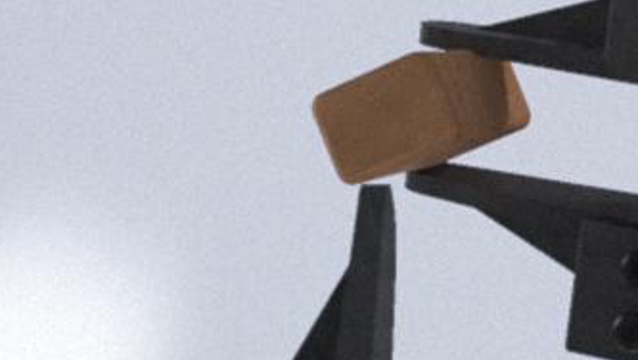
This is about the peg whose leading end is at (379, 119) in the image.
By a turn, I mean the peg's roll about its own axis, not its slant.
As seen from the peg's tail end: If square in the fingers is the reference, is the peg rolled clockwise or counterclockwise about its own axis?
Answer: clockwise

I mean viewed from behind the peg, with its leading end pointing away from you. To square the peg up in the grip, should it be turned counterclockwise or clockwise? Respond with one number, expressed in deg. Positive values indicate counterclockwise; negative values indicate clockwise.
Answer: 31

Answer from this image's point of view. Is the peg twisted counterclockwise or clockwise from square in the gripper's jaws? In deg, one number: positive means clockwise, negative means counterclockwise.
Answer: -31

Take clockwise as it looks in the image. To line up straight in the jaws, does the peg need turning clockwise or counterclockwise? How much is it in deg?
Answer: clockwise, 31°
